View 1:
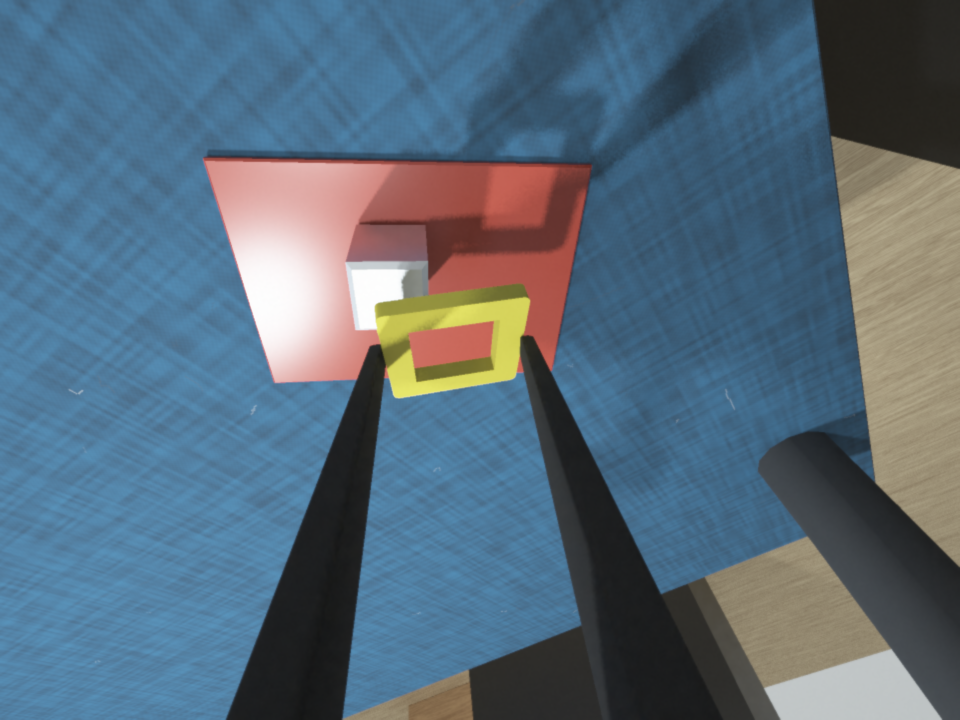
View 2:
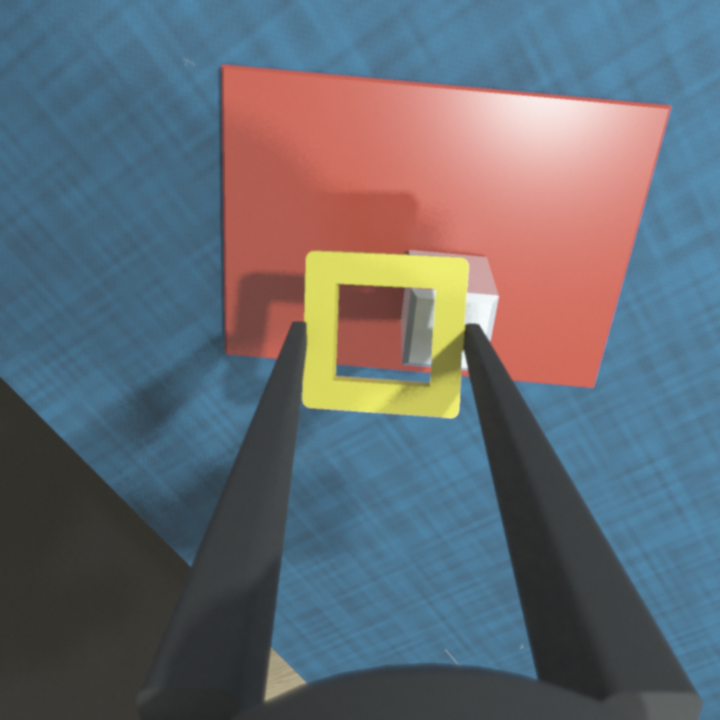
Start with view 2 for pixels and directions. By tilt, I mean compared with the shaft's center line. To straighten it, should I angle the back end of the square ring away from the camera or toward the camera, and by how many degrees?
Away from the camera, 17.9 degrees

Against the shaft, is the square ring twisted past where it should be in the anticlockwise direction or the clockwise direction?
anticlockwise

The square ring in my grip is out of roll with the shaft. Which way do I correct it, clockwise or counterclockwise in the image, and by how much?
Clockwise, by 3.8°.

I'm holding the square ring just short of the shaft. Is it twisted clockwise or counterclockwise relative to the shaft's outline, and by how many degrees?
Counterclockwise, 3.8 degrees.

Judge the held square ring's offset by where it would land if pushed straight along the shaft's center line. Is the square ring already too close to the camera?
Yes

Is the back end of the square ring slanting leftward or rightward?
It slants leftward.

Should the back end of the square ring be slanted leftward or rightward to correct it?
It should be slanted rightward.

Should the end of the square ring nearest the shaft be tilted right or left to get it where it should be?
left

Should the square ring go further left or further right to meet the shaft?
right

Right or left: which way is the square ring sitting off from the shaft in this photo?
left

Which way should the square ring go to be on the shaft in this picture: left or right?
right
